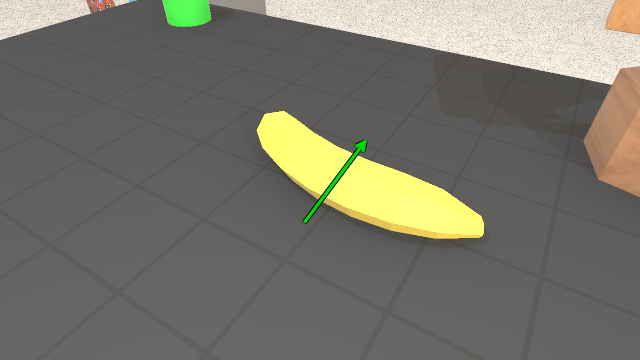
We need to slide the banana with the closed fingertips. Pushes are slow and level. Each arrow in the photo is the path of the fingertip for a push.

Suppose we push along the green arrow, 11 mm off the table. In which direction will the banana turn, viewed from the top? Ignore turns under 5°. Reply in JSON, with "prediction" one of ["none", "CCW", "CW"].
{"prediction": "CCW"}
